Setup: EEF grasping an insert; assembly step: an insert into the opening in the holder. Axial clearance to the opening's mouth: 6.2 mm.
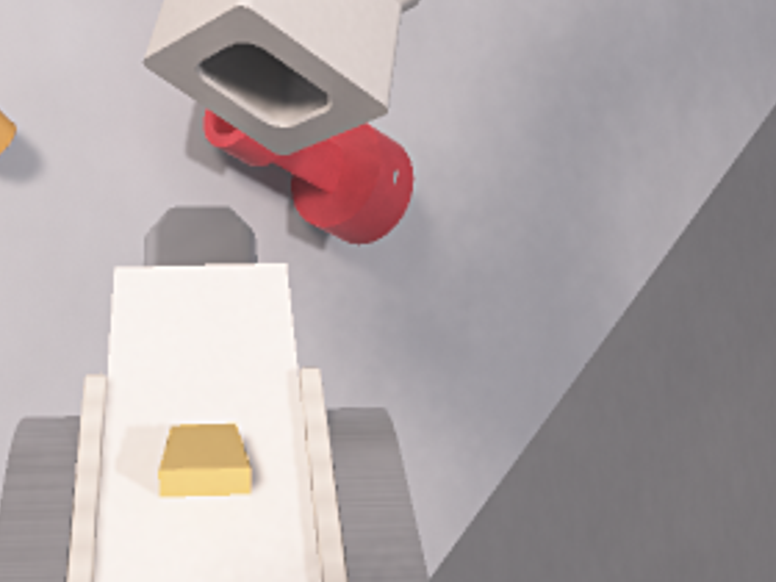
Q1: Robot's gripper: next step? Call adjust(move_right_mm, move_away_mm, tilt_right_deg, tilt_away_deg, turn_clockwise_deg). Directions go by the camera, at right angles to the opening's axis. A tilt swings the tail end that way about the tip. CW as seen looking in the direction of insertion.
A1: adjust(2.4, -14.0, -12, 18, 42)
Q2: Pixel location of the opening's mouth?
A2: (263, 86)
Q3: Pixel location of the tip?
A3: (199, 223)
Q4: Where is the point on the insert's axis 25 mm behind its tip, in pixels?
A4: (205, 512)
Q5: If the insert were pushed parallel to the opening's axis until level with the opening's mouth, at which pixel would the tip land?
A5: (215, 162)
